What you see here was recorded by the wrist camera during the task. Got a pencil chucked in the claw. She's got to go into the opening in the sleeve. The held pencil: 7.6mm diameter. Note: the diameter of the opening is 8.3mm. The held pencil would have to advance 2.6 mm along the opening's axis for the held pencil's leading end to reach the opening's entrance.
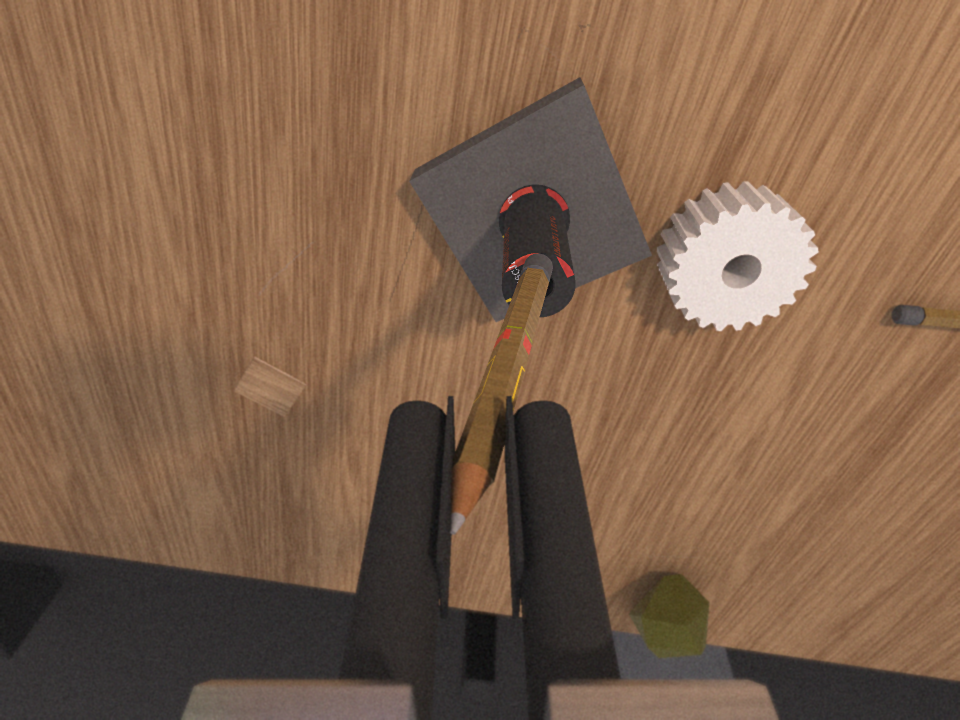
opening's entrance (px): [538, 286]
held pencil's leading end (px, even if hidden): [538, 265]
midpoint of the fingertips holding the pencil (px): [479, 425]
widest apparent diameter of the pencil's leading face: 21 px
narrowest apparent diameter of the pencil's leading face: 19 px
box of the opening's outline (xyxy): [523, 273, 553, 299]
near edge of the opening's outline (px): [537, 273]
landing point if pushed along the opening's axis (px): [538, 260]

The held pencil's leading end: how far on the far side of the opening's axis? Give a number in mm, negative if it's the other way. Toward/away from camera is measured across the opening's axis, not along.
-7.8

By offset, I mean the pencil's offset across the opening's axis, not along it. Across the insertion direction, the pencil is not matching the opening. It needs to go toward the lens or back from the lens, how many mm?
Back from the lens, 7.8 mm.

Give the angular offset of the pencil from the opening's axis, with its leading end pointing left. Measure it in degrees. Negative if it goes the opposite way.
-10

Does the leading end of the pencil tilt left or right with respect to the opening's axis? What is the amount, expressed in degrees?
10° right
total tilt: 10°
